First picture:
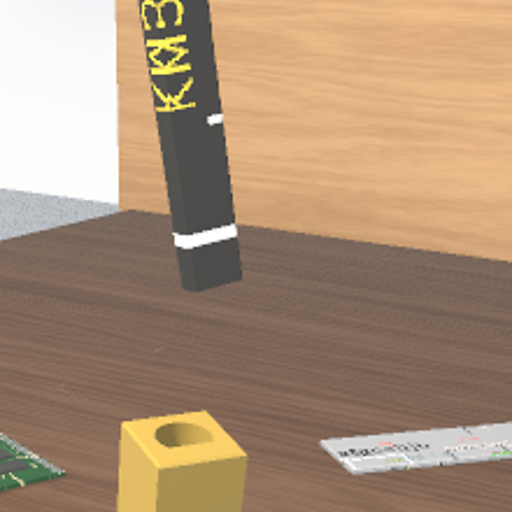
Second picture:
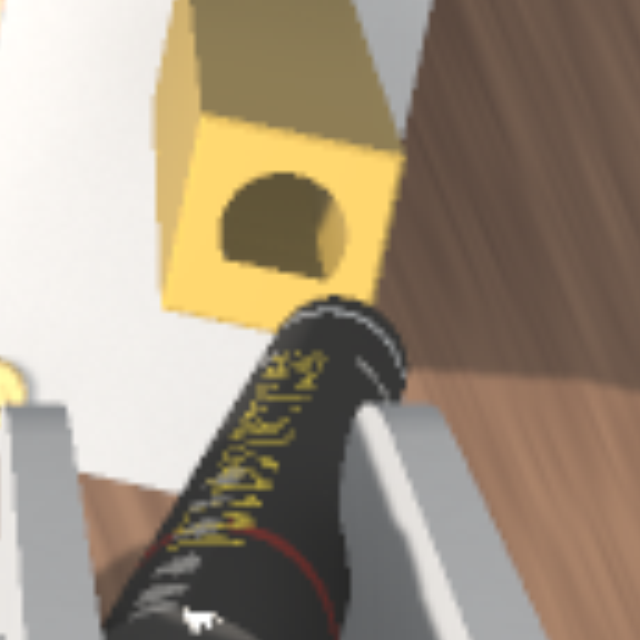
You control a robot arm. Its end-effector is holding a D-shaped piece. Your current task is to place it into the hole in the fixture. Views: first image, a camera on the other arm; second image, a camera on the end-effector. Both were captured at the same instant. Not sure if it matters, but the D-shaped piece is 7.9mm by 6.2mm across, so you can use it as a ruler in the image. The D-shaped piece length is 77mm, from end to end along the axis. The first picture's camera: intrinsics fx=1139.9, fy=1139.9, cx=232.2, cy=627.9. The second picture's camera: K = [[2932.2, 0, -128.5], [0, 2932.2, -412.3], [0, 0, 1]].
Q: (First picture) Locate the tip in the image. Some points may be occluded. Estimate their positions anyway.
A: [212, 282]
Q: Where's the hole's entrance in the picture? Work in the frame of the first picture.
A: [183, 436]
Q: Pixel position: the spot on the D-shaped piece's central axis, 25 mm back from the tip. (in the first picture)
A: [182, 68]
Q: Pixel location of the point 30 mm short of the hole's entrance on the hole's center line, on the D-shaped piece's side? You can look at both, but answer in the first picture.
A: [201, 219]
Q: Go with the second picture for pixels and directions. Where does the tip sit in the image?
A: [338, 365]
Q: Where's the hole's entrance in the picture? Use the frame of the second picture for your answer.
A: [282, 234]
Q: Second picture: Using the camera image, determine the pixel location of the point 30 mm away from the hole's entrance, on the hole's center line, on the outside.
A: [312, 402]
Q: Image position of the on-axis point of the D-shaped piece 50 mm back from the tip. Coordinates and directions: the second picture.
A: [259, 553]
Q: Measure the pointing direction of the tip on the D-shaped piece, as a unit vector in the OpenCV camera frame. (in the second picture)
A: [0.22, 0.10, 0.97]
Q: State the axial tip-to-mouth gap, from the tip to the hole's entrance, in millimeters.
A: 22.0 mm
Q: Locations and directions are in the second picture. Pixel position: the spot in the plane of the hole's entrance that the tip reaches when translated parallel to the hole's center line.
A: [313, 246]
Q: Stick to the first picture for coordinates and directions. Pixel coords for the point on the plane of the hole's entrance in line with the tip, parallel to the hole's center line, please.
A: [198, 435]
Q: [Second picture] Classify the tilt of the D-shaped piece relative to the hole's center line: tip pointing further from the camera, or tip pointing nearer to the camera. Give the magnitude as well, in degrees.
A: Further, 12.3°
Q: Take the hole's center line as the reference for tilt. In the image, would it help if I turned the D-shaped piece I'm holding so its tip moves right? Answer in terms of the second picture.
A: No
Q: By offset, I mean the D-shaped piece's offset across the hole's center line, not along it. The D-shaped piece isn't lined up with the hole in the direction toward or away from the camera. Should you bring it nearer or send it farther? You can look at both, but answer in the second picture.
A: Nearer
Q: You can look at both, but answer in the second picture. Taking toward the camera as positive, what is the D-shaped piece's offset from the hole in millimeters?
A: -1.1 mm
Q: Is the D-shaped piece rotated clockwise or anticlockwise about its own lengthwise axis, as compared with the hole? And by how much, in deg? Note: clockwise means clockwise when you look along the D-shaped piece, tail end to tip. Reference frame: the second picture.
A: Clockwise, 0.9°
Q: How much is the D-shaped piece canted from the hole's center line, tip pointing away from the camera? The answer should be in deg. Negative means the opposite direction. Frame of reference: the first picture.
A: -3.9
